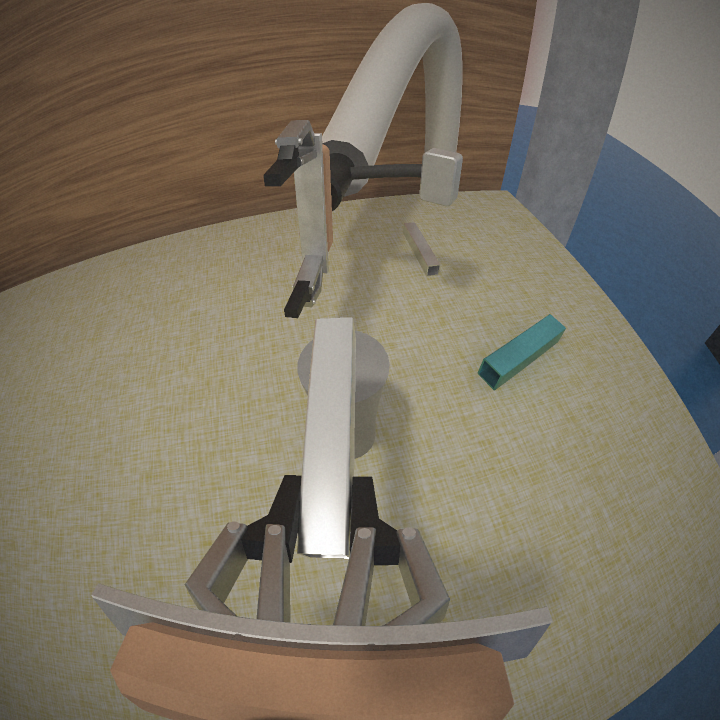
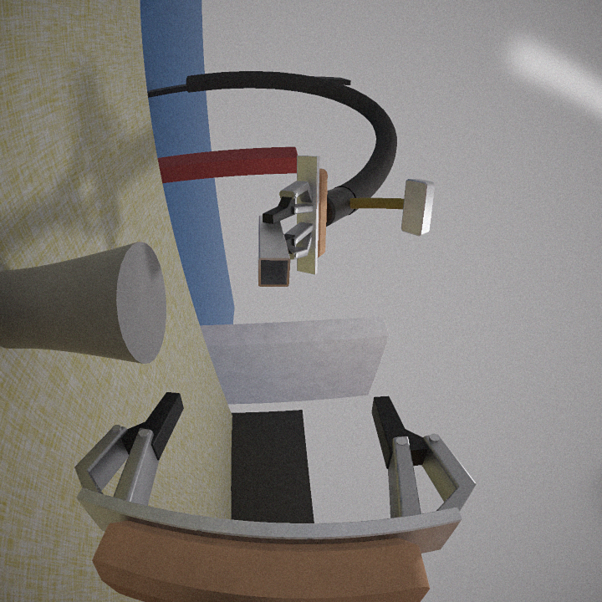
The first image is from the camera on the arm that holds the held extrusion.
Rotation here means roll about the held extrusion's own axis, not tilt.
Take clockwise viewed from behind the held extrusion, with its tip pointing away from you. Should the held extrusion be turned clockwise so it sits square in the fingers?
Yes

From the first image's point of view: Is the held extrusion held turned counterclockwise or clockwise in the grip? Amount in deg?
Counterclockwise, 4°
